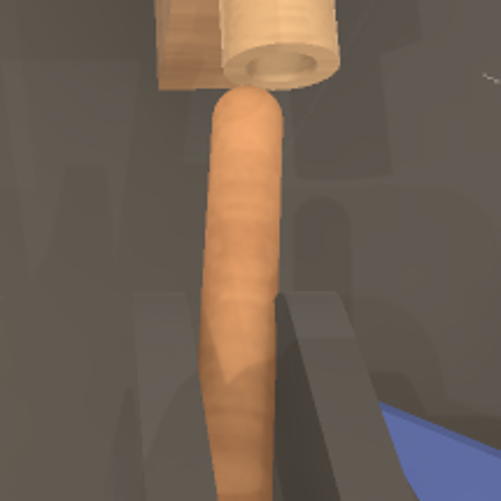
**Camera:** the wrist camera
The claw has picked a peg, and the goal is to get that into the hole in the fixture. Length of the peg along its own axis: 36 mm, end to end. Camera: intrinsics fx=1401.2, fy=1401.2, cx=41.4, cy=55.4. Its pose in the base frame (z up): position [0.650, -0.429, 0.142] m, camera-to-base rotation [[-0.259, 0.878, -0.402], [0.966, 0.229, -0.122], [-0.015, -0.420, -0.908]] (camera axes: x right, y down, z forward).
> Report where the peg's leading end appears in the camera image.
(248, 91)

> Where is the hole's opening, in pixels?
(281, 67)

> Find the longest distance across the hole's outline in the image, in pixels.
73

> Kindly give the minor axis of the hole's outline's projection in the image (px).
29

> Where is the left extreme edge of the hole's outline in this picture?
(245, 69)

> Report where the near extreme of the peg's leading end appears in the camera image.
(248, 82)

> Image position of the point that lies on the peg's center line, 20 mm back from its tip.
(238, 325)

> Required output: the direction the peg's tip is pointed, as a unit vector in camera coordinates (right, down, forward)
[0.12, -0.83, 0.55]

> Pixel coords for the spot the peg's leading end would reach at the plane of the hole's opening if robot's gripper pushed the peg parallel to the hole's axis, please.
(246, 61)

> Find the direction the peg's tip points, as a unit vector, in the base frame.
[-0.98, -0.14, -0.15]

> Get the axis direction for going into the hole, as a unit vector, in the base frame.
[-0.97, -0.26, 0.00]

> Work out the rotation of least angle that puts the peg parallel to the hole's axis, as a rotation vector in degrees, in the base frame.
[-2, 8, 7]

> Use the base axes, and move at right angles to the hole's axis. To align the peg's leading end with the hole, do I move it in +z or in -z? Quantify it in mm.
1 mm -z

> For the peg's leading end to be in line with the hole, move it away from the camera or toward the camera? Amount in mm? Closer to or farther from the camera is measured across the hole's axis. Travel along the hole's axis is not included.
2 mm away

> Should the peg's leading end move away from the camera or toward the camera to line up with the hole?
away

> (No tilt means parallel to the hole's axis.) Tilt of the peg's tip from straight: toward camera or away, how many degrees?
Away, 10°

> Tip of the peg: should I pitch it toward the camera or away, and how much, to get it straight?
Toward, 10°
